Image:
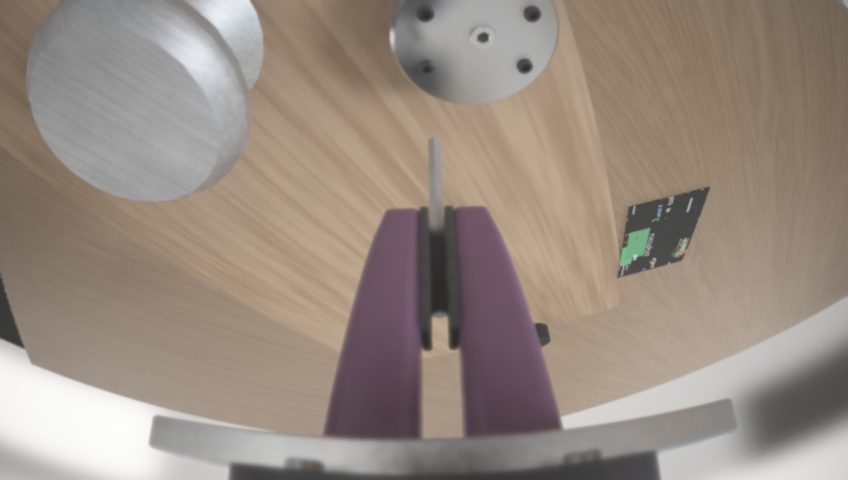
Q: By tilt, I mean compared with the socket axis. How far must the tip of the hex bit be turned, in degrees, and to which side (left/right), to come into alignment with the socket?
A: 3.6 degrees, left

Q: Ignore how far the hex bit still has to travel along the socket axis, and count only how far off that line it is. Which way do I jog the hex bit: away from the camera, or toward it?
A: toward

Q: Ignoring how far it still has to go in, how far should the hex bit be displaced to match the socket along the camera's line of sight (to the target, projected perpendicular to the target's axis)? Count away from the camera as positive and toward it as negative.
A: -10.5 mm

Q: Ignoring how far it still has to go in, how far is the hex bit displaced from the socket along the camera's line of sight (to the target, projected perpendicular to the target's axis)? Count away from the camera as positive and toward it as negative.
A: +10.5 mm

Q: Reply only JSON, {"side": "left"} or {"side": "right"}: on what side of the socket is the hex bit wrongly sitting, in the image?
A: {"side": "left"}

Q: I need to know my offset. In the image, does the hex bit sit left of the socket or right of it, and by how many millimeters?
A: Left of it, 19.3 mm

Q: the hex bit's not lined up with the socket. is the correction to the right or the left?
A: to the right
